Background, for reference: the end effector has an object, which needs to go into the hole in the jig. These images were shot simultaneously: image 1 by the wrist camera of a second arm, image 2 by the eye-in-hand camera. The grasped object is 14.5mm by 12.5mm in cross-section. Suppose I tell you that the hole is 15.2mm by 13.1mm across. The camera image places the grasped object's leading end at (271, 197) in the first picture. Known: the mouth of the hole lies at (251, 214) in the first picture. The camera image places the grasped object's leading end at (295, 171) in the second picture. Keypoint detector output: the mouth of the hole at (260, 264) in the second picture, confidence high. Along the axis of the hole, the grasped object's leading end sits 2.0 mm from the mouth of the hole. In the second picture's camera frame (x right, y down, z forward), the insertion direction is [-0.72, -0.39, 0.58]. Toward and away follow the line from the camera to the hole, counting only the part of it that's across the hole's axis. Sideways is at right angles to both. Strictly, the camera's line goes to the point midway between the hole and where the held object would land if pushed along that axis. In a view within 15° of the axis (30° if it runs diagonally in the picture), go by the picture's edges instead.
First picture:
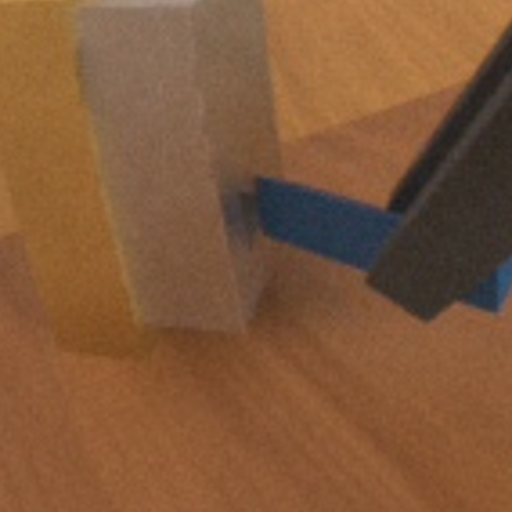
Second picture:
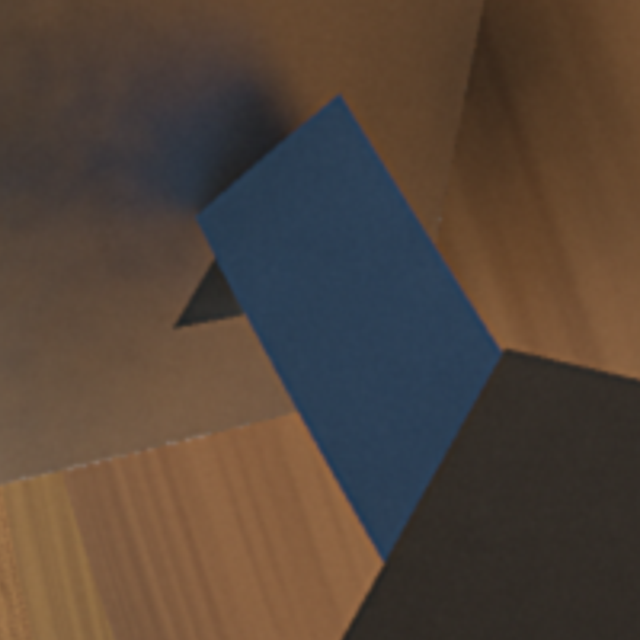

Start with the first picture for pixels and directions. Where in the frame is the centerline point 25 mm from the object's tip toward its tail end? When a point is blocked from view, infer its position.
(363, 227)
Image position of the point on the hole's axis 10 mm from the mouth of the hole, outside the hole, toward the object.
(297, 216)
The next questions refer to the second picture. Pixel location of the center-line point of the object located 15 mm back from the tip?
(388, 330)
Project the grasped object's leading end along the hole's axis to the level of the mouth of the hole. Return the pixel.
(280, 162)
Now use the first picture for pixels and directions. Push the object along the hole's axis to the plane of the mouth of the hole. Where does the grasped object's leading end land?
(262, 197)
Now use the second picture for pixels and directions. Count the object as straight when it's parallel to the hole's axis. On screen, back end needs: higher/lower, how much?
Higher, 22°
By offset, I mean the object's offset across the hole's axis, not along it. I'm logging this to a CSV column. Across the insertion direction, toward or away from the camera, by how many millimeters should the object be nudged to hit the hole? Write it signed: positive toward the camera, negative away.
-4
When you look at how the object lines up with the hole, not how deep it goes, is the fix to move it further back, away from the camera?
Yes
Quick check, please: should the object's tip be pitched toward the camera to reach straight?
No
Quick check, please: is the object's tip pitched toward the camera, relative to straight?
Yes
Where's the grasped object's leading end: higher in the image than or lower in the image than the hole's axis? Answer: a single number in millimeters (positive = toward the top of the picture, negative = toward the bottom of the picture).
7
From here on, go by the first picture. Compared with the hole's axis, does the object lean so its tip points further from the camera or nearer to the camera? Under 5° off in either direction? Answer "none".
further
